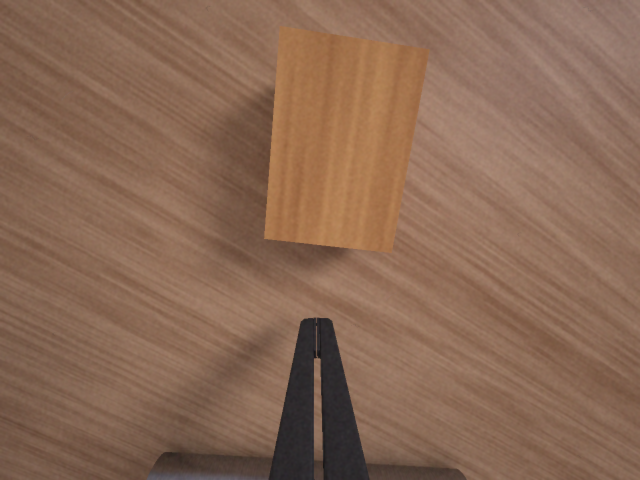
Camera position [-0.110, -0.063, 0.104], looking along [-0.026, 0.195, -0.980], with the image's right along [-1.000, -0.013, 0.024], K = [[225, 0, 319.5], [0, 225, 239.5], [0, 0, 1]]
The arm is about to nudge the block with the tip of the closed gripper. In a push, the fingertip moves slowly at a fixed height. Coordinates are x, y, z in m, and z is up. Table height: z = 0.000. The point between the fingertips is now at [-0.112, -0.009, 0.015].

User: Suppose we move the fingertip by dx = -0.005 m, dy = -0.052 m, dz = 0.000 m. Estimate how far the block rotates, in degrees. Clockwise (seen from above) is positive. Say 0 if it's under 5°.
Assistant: 0

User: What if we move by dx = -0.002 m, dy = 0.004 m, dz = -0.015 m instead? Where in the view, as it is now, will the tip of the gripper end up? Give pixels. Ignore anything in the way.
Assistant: [320, 313]

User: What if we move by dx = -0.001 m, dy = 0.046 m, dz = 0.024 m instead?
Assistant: [319, 470]

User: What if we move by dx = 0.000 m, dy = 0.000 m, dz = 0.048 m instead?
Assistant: [318, 437]
